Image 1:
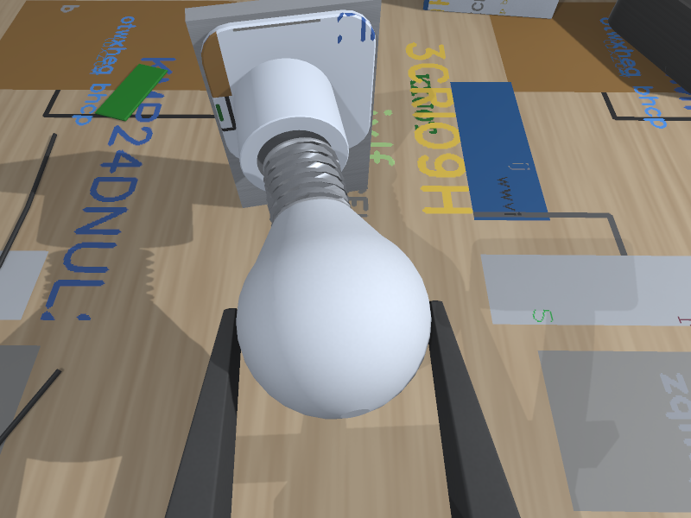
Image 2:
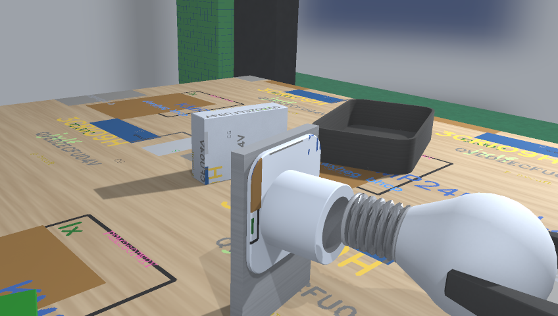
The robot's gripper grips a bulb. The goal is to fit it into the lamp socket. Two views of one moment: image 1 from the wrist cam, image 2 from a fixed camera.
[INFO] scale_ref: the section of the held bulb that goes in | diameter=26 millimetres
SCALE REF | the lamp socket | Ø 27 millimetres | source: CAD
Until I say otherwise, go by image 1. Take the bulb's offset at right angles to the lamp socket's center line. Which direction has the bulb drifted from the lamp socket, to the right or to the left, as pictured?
It has drifted to the right.
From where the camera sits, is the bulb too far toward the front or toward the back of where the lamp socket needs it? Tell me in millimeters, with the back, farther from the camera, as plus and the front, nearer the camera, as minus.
-4.8 mm
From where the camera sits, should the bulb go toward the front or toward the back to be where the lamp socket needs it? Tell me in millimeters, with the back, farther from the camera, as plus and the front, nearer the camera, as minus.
+4.8 mm
